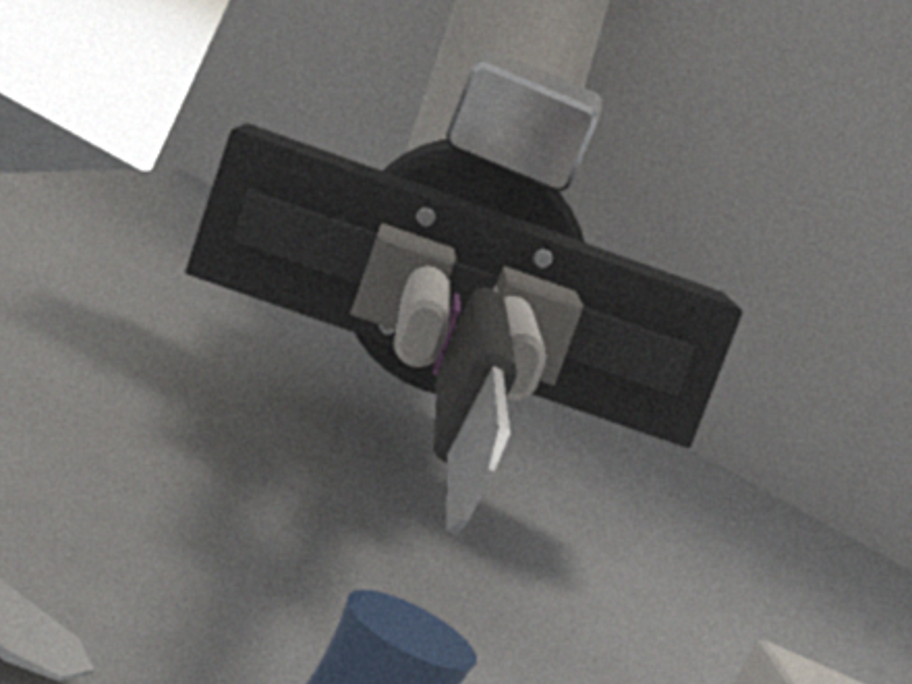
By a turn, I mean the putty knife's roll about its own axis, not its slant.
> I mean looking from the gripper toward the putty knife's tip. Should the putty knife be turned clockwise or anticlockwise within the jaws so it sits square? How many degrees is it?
7° clockwise
